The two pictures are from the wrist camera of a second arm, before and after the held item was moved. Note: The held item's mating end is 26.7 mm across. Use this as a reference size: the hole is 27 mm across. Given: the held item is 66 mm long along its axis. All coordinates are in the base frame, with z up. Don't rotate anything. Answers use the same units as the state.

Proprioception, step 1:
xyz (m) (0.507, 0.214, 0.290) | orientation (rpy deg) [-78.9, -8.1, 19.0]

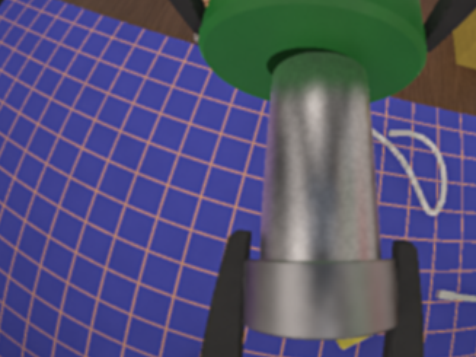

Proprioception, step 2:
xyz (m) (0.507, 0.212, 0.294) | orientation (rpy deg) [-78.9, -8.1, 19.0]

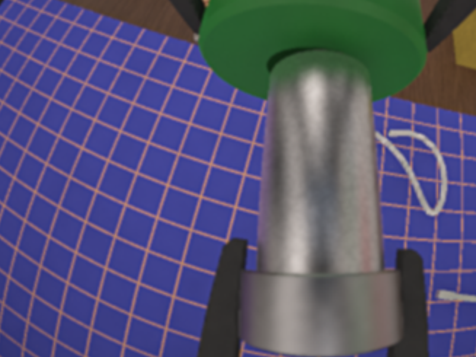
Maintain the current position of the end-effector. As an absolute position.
(0.507, 0.212, 0.294)
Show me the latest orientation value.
[-78.9, -8.1, 19.0]
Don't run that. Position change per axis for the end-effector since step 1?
(0.000, -0.002, 0.004)
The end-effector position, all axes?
(0.507, 0.212, 0.294)
